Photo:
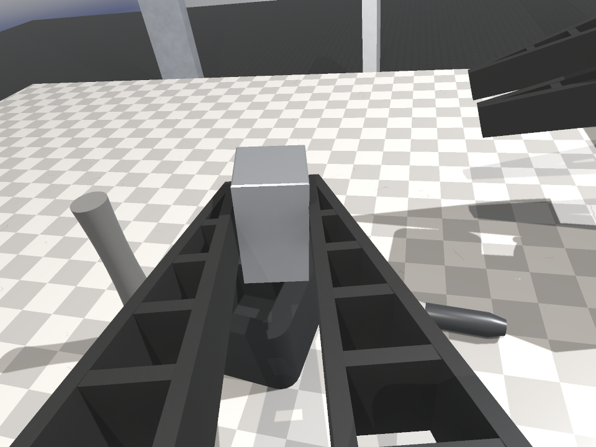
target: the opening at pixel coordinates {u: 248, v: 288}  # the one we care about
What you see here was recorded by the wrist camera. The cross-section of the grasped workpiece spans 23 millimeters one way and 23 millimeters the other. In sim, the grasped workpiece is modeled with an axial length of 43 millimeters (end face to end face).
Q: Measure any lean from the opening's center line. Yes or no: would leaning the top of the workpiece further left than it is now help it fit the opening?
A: yes
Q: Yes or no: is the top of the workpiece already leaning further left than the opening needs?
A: no
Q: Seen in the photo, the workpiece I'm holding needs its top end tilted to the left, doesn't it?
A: Yes
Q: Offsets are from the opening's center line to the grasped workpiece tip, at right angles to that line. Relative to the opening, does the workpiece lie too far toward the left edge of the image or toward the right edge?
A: It lies too far toward the right edge.
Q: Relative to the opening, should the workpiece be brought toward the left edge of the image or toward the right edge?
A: It should be brought toward the left edge.
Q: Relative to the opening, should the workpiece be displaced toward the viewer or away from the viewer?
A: Away from the viewer
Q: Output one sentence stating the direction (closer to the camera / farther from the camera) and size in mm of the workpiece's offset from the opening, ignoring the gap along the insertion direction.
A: The workpiece is 13.2 mm closer to the camera.
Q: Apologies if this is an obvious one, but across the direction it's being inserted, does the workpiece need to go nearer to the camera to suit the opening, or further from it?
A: further
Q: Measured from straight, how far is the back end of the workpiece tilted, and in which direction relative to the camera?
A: 3.2°, toward the camera
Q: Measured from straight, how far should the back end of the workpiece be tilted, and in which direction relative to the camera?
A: 3.2°, away from the camera
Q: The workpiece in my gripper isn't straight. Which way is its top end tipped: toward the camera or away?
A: Toward the camera.
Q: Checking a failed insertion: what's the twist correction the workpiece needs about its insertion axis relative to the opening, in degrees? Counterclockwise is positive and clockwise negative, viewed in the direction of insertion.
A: -21.6°
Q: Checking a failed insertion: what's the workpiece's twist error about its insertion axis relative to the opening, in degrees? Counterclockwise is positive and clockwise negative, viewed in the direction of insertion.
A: 21.6°
